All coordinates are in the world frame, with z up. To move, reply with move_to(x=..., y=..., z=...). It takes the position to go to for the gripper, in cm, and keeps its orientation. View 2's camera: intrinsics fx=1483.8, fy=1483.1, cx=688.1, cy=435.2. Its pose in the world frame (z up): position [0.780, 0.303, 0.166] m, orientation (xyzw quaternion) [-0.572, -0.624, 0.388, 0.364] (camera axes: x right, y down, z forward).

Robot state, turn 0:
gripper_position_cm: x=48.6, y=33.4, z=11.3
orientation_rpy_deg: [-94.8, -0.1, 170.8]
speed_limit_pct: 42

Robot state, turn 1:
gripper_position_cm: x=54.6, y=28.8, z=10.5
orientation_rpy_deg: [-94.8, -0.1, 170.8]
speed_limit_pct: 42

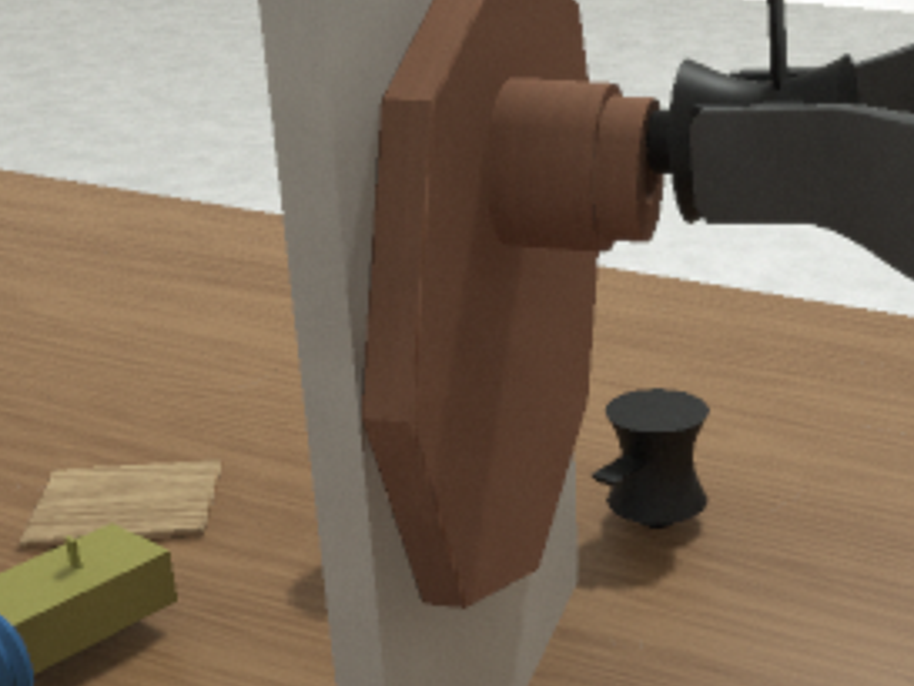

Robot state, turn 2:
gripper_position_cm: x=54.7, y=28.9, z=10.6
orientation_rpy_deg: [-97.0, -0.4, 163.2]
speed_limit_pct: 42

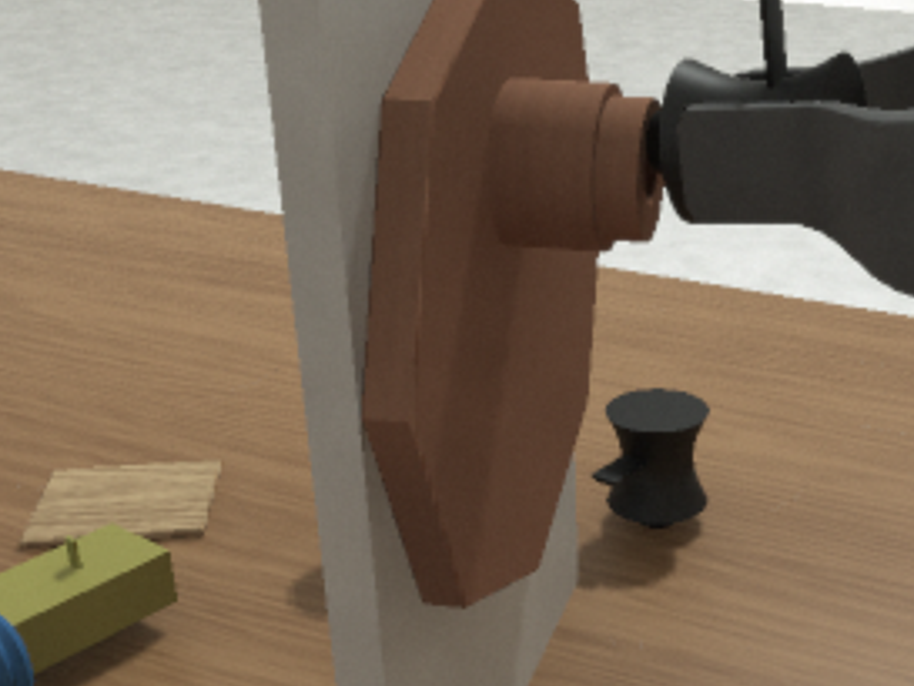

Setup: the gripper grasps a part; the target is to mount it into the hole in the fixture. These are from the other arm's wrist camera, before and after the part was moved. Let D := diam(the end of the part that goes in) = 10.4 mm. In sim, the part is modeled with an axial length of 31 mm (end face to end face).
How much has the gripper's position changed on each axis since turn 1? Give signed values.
x=0.1, y=0.1, z=0.1
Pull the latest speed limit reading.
42%
